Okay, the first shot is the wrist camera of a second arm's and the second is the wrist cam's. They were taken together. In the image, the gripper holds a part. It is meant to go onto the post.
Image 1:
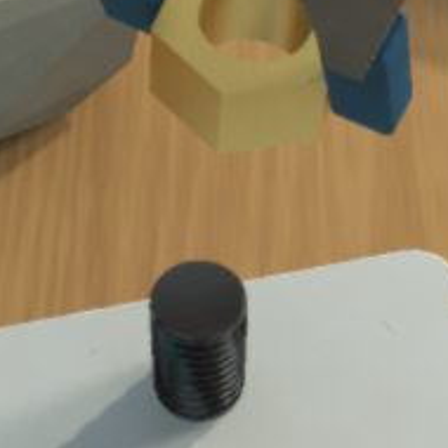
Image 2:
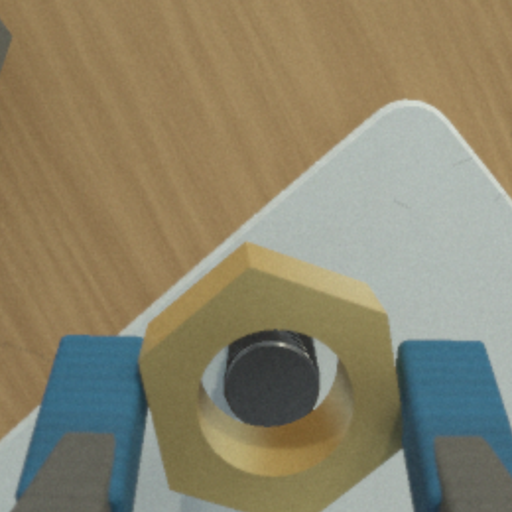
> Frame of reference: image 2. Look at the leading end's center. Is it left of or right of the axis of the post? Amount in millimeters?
Left, 0.5 mm
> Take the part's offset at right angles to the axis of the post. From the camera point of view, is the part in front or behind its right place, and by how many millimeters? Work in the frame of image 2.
In front, 16.3 mm
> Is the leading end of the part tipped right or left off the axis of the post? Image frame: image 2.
Left
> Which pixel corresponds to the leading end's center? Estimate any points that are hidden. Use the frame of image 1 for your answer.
(248, 80)
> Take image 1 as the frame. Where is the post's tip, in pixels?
(198, 298)
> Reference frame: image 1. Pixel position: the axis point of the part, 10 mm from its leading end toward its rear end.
(253, 35)
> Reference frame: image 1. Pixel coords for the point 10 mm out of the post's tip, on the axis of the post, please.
(198, 261)
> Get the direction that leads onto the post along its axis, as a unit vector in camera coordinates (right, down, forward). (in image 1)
[-0.06, 0.63, 0.77]
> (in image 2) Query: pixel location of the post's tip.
(272, 388)
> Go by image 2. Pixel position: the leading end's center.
(268, 362)
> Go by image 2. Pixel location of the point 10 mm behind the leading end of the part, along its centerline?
(273, 392)
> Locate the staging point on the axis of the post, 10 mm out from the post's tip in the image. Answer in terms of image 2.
(272, 411)
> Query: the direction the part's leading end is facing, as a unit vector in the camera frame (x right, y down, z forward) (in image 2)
[-0.11, -0.25, 0.96]
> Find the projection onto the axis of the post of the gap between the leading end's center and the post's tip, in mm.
35.5 mm
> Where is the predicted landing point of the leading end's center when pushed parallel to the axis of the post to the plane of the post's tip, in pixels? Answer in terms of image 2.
(268, 289)
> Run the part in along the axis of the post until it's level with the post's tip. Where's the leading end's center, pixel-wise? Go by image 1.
(243, 223)
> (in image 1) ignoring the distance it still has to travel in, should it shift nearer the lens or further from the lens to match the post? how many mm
nearer the lens, 14.7 mm
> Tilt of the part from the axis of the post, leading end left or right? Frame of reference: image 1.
Left
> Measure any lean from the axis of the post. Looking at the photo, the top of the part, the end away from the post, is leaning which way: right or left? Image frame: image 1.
right
